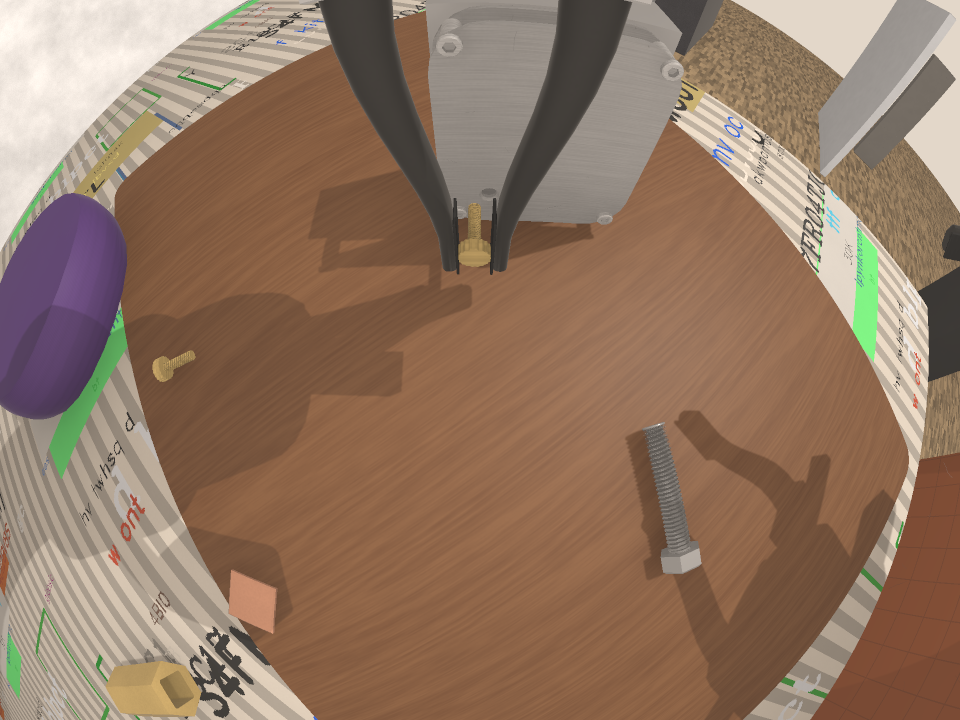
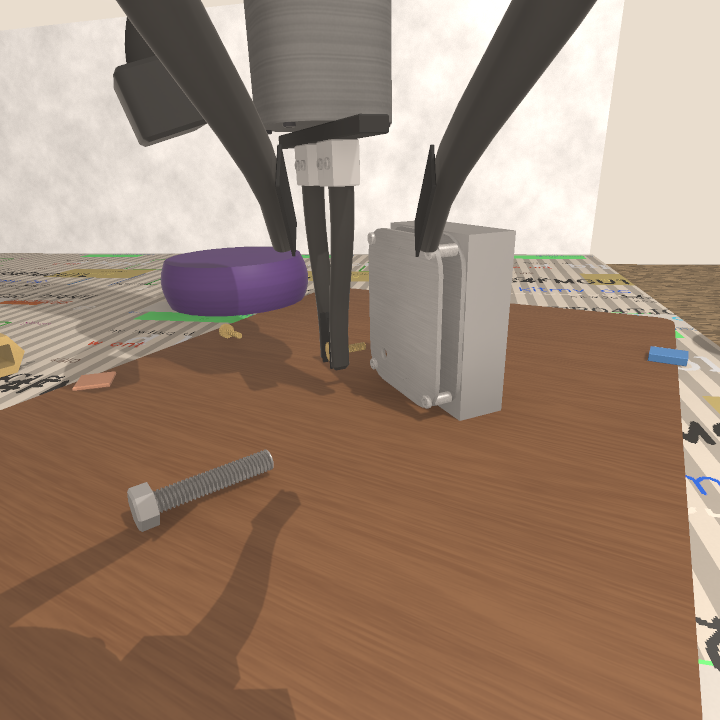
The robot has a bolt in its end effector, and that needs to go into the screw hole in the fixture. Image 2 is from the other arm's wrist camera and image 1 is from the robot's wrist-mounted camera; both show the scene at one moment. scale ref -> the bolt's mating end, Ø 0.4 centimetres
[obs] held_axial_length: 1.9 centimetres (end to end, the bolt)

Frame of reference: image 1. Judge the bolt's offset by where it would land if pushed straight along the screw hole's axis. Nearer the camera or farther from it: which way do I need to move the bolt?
Farther from it.
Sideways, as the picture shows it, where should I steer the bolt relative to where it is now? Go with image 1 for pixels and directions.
Further right
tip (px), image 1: (474, 206)
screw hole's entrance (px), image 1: (489, 194)
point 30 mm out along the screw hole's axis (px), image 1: (490, 273)
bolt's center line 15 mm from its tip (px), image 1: (474, 246)
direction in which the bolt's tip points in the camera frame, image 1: [0.00, -0.96, 0.28]
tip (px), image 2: (364, 345)
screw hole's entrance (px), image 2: (383, 353)
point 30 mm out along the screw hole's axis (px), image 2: (328, 363)
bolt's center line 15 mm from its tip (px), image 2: (336, 350)
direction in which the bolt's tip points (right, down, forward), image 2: [0.91, -0.17, 0.37]
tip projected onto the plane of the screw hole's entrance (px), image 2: (379, 343)
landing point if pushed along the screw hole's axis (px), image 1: (474, 186)
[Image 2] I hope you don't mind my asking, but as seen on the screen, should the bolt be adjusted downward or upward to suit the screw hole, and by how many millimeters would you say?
Downward, 6 mm
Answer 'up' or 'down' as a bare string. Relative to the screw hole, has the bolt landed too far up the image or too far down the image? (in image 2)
up
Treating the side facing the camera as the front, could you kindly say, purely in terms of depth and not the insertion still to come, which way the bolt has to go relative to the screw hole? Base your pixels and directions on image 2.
Toward the front
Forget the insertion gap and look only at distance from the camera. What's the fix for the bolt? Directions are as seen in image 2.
Move it toward the camera.
